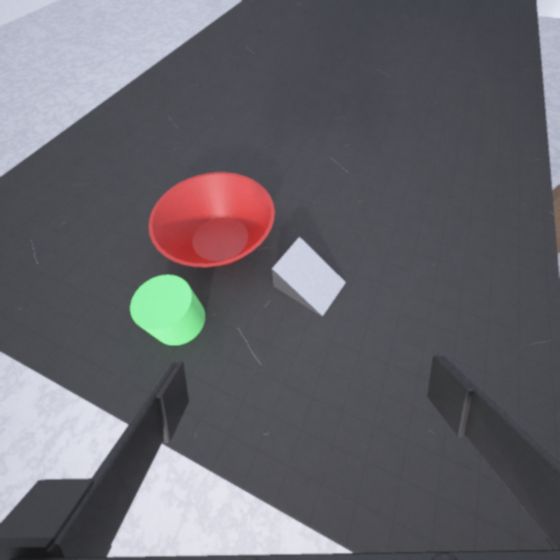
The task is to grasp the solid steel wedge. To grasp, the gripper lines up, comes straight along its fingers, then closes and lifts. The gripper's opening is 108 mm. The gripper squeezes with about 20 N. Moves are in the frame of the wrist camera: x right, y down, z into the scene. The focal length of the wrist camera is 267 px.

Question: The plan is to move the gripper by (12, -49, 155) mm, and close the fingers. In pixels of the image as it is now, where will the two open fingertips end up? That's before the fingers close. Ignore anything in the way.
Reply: (251, 276) and (356, 274)

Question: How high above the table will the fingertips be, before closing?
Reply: 25 mm

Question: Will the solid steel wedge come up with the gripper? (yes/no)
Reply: no

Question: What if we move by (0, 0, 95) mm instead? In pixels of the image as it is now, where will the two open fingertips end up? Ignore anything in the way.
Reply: (227, 336) and (363, 333)
